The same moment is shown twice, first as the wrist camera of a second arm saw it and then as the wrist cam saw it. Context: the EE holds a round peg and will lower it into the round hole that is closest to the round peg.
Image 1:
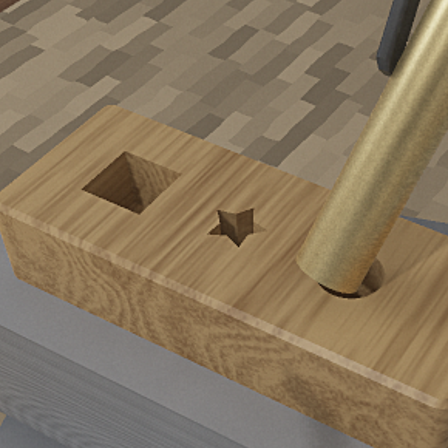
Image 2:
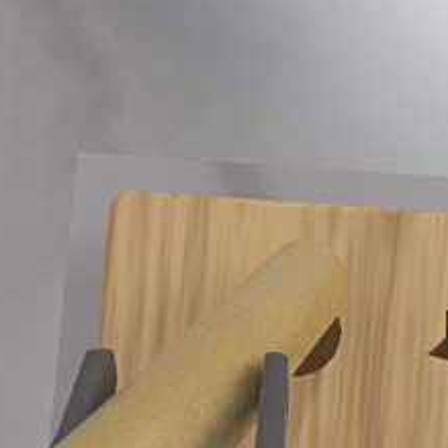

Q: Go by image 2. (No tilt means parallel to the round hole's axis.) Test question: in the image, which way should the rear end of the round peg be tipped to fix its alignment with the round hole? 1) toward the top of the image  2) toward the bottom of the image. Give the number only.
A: 1

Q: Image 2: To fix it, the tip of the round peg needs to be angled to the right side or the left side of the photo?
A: It needs to be angled to the left side.

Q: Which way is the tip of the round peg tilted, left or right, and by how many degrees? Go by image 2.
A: Right, 14 degrees

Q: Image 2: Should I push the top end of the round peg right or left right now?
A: Right

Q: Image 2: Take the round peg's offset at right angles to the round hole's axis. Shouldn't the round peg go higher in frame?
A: No

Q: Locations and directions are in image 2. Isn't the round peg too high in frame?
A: Yes

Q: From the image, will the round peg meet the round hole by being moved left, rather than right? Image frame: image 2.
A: Yes
